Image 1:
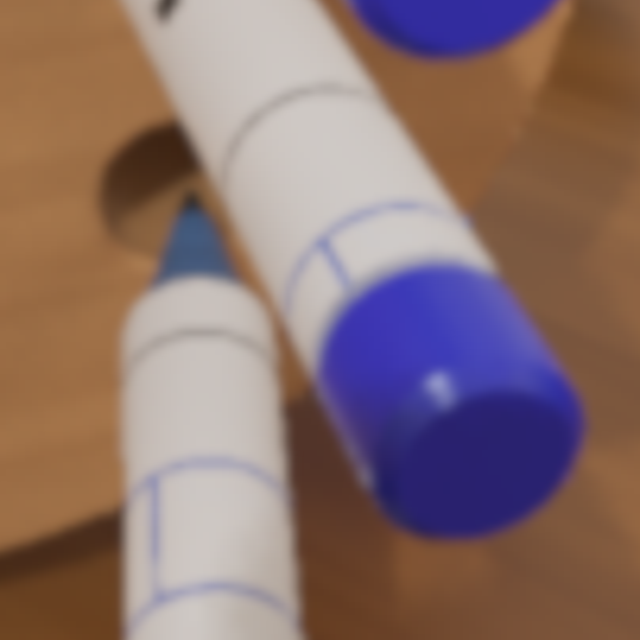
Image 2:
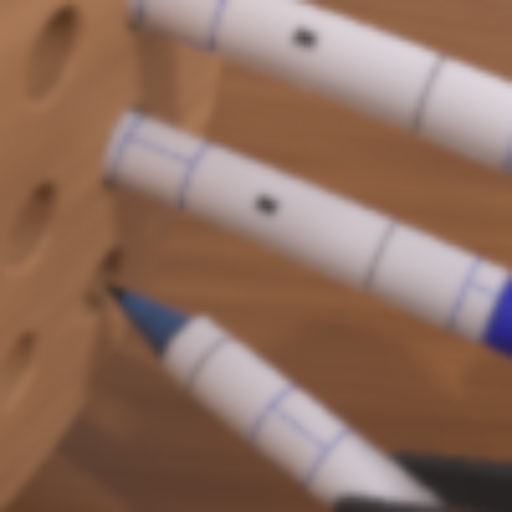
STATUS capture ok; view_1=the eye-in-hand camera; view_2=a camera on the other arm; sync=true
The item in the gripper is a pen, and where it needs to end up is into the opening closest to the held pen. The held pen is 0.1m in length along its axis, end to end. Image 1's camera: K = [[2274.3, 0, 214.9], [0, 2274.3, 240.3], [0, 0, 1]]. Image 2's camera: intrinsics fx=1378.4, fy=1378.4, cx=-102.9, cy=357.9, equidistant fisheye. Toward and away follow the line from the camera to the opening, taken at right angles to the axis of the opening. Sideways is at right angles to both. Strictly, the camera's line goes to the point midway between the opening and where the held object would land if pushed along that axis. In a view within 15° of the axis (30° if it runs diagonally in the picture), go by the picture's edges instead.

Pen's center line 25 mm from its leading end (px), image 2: (227, 378)
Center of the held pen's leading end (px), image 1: (191, 195)
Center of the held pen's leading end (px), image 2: (106, 285)
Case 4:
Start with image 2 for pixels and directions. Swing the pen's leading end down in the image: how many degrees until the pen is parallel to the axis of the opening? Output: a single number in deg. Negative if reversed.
12
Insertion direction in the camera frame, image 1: [-0.25, -0.52, 0.82]
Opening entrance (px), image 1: (180, 196)
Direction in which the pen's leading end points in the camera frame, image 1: [-0.04, -0.62, 0.79]
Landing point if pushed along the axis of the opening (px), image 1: (190, 193)
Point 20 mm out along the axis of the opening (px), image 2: (216, 339)
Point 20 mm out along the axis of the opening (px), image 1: (250, 343)
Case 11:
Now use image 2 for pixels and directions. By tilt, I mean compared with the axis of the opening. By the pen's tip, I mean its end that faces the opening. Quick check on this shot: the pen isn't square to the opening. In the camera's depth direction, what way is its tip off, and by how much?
Away from the camera, 7°
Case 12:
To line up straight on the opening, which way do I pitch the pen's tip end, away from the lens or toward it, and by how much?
Toward the lens, 7°
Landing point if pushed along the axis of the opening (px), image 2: (105, 284)
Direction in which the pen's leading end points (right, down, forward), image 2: [-0.65, -0.58, 0.49]
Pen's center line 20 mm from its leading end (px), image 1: (200, 370)
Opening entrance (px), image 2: (102, 287)
